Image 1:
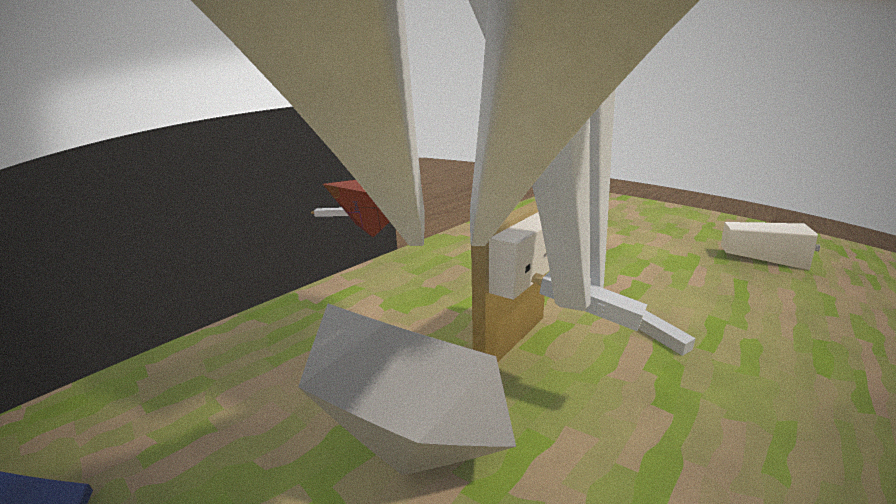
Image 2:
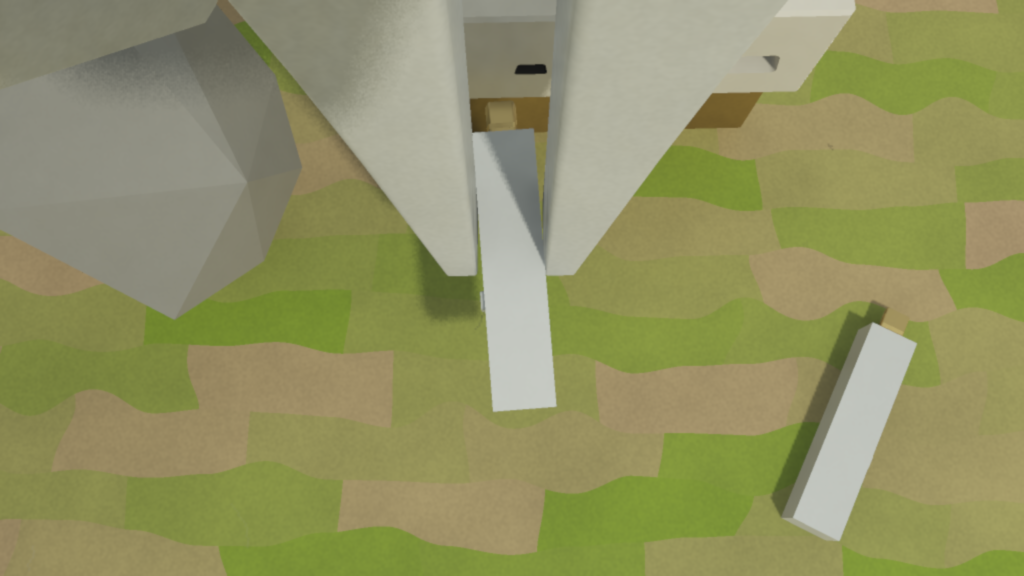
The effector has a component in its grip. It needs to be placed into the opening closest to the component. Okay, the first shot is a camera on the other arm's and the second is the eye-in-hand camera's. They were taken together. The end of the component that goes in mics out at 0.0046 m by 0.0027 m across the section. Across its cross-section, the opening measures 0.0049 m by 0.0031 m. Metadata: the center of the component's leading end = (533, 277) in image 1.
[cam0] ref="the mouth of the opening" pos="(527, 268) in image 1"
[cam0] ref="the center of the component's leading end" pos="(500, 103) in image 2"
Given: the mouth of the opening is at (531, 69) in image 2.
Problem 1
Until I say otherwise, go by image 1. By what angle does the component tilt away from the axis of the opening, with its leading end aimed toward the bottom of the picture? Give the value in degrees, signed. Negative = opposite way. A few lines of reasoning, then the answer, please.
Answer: Leading end at (533, 277)
30 mm back along its center line: (605, 303)
If it were straight, that would be at (606, 294)
The difference has a component of 9.9 px toward the bottom of the picture
At about 2.73 px/mm, that's 9.9 / 2.73 = 3.6 mm
Its rear end leans asin(3.6 / 30) = 7° that way, so its leading end points toward the top of the picture
Final answer: -7
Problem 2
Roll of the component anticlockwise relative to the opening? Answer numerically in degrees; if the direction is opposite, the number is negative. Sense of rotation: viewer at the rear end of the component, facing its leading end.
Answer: +1
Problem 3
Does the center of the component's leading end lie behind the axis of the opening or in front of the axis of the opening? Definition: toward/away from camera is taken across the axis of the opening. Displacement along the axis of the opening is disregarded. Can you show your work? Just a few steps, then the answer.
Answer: Image 1: leading end at (533, 277), opening at (527, 268)
Image 2: leading end at (500, 103), opening at (531, 69)
Let g be the gap along the axis, d the offset away from image 1's camera, and s the offset downward in image 1
s ≈ 2.8 mm
In image 1 it looks 3.0 mm out along the axis: 0.91 g + 0.41 d = 3.0
In image 2 it looks -4.8 mm across the axis (right is positive): 0.87 d - 0.49 s = -4.8
Solving: g = 5.1 mm, d = -3.9 mm
Final answer: In front
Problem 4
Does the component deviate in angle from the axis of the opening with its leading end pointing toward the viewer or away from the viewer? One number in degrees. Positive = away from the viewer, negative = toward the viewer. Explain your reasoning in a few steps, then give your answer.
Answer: If it were straight, the component would be seen about 67° from end-on
It's seen about 74° from end-on
Its rear end leans 74 - 67 = 7° away from the viewer, so its leading end points toward the viewer
Final answer: -7
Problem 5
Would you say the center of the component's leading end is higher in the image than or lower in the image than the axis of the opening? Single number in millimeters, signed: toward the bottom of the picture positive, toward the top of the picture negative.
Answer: +2.8
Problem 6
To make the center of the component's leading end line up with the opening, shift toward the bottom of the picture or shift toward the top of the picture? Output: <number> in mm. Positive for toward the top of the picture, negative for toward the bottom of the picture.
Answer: +2.8
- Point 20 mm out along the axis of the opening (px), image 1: (573, 278)
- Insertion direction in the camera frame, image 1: [-0.80, -0.18, 0.57]
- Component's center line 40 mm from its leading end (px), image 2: (521, 373)
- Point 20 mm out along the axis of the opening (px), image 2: (536, 195)
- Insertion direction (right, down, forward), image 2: [-0.03, -0.97, 0.25]
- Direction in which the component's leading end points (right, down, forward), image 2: [-0.08, -0.99, 0.09]
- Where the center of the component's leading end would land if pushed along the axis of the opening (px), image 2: (499, 72)
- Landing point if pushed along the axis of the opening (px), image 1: (522, 274)
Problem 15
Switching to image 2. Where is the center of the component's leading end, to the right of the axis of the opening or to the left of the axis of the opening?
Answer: Left
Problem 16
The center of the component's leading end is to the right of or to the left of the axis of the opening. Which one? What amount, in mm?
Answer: Left, 4.8 mm
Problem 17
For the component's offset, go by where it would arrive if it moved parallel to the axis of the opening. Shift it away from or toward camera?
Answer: Toward
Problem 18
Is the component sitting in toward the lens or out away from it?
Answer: out
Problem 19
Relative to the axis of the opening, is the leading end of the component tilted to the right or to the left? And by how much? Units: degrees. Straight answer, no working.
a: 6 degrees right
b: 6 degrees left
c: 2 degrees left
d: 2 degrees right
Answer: c
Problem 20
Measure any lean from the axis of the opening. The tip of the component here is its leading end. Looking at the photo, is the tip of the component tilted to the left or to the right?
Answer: To the left.
